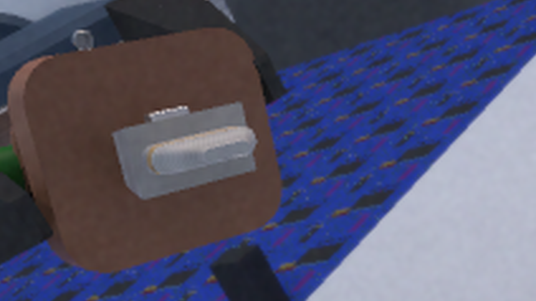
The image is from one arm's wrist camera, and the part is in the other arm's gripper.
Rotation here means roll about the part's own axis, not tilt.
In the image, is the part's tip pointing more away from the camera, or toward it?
toward
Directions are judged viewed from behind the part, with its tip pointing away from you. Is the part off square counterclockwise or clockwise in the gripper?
counterclockwise
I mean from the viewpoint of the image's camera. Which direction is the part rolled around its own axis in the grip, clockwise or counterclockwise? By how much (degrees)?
17° clockwise
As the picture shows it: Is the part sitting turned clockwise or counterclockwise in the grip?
clockwise
